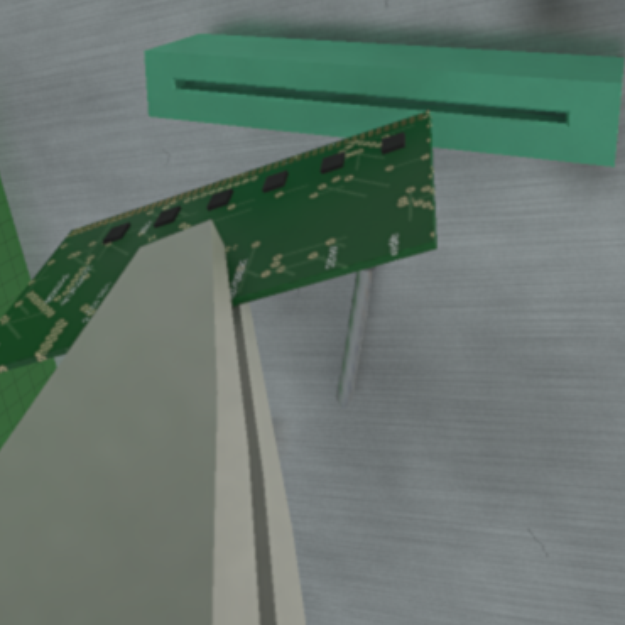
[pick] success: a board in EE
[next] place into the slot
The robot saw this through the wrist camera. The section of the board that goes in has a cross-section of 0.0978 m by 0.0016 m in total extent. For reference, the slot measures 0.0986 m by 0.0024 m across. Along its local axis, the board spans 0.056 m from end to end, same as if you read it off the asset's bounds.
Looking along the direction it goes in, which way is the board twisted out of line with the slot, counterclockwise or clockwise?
It's twisted 20.5° counterclockwise out of line.
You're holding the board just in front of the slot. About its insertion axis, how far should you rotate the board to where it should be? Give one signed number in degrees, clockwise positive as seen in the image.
+20.5°
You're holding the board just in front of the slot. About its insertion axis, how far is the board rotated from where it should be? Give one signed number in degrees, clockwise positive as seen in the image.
-20.5°
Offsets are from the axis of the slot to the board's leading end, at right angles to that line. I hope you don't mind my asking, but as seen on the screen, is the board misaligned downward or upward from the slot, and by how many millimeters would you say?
Downward, 19.0 mm
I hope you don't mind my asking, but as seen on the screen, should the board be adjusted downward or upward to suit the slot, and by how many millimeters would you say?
Upward, 19.0 mm
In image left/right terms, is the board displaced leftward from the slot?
Yes
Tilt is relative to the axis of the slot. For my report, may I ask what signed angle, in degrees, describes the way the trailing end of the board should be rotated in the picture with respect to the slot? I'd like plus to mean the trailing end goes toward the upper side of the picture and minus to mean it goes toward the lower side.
+6.5°
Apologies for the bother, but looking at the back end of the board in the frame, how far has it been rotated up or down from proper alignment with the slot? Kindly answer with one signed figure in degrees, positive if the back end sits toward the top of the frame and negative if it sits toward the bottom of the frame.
-6.5°
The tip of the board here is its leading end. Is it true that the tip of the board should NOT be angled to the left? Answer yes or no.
yes
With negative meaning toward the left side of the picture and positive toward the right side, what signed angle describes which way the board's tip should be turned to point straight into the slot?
+15.0°
